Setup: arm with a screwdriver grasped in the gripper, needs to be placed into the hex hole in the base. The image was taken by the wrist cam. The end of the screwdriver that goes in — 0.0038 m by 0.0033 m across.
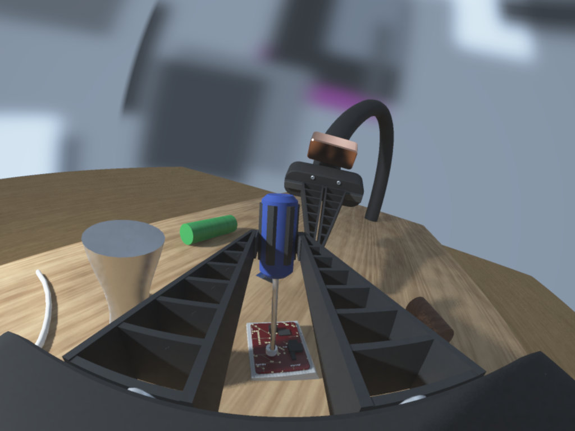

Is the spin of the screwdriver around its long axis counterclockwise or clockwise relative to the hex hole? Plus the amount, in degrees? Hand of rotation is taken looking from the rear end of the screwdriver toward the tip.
Hard to tell from this view: somewhere between 61° clockwise and 3° counterclockwise. A closer look or another angle would help.
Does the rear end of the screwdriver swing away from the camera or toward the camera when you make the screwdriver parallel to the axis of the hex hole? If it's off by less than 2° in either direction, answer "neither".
Toward
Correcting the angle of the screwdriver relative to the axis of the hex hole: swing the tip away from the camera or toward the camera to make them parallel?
Away
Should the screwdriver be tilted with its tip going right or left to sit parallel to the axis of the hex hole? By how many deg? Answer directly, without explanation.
1° left
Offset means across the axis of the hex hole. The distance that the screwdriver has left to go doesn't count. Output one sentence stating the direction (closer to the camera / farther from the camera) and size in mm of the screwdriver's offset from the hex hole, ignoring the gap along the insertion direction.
The screwdriver is 2.9 mm closer to the camera.
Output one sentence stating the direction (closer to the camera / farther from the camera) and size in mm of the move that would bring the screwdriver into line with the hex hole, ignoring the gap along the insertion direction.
Move it 2.9 mm farther from the camera.
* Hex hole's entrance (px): (271,347)
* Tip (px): (272,349)
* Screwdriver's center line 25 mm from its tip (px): (273,323)
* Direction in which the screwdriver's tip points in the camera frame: [-0.06, 0.98, 0.19]
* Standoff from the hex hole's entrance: 1.5 mm
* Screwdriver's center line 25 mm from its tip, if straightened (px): (274,325)
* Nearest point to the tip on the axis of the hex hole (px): (271,346)
